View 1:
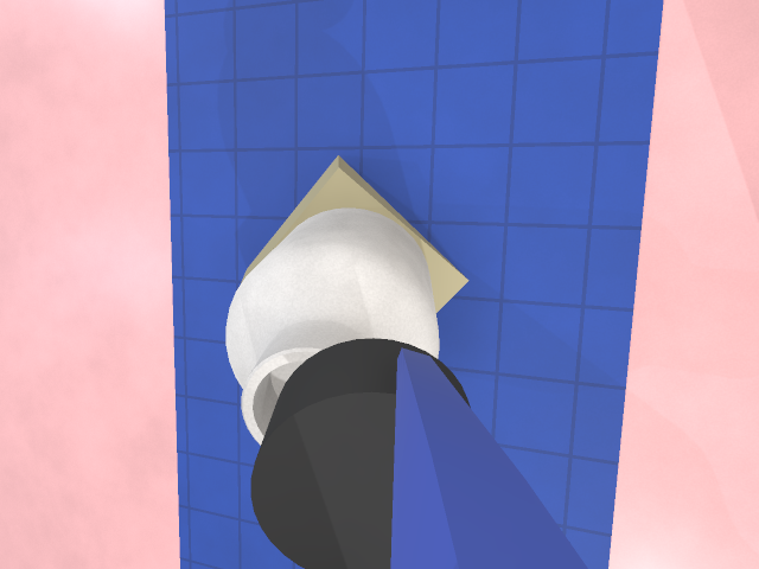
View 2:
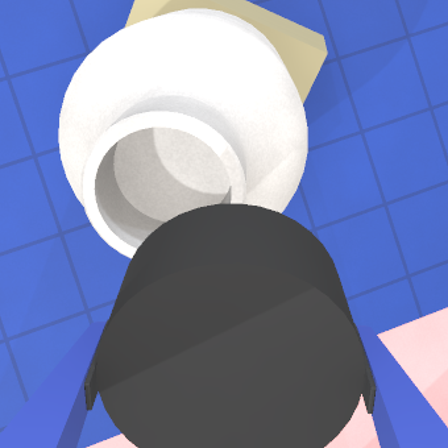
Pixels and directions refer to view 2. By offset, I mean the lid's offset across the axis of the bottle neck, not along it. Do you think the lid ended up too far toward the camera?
No

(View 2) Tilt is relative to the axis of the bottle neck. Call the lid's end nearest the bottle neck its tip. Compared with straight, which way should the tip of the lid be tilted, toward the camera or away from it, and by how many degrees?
Away from the camera, 3°

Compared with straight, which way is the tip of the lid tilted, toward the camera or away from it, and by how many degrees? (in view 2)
Toward the camera, 3°

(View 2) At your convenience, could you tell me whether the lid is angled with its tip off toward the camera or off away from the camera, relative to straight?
Toward

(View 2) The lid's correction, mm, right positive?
-20 mm

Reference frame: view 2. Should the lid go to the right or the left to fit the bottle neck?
It should go to the left.

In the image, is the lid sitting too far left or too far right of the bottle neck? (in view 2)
Right
